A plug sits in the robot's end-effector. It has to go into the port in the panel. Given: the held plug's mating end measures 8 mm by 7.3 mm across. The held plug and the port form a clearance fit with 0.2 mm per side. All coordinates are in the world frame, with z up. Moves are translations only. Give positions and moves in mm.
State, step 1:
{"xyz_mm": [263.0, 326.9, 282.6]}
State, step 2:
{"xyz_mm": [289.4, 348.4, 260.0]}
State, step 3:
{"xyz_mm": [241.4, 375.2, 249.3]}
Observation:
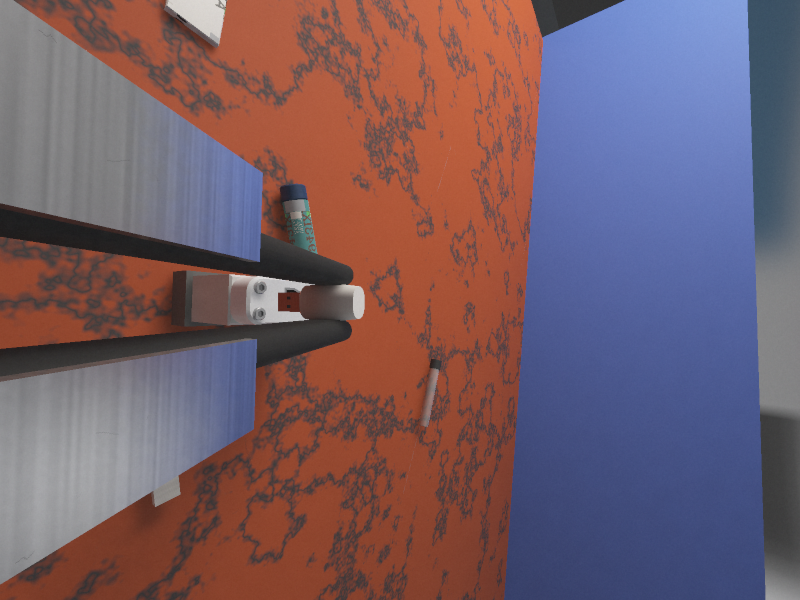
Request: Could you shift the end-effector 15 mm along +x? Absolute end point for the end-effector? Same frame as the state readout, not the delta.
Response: [256.4, 375.2, 249.3]

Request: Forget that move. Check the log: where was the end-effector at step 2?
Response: [289.4, 348.4, 260.0]
